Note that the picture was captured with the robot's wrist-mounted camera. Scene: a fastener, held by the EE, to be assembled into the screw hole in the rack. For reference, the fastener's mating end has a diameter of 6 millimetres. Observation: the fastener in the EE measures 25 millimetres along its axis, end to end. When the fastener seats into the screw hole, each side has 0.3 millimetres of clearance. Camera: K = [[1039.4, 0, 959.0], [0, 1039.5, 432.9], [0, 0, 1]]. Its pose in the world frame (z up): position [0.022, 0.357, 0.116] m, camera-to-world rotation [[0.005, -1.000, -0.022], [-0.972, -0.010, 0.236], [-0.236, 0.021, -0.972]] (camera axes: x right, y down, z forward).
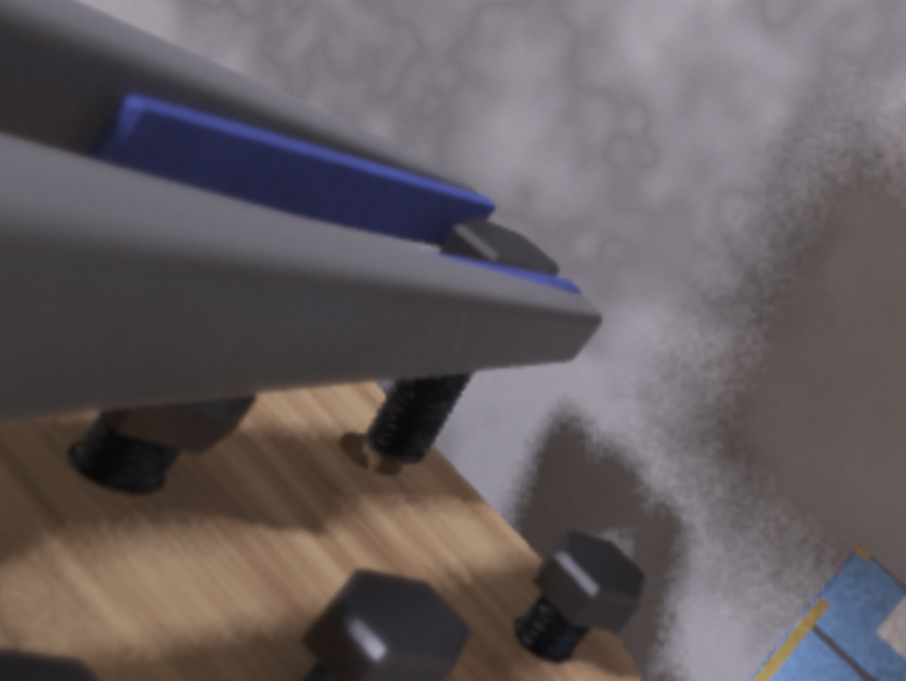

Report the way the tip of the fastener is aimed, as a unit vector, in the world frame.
[-0.80, 0.60, -0.06]
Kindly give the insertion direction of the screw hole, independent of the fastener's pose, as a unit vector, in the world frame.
[-0.74, 0.67, 0.00]
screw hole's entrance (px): (371,453)
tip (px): (394,447)
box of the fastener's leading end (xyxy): [363, 430, 423, 465]
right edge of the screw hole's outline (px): (401,470)
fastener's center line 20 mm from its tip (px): (488,283)
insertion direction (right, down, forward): [-0.65, 0.74, 0.17]
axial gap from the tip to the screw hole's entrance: 2.9 mm
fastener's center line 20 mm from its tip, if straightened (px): (509,295)
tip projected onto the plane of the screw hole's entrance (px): (378,468)
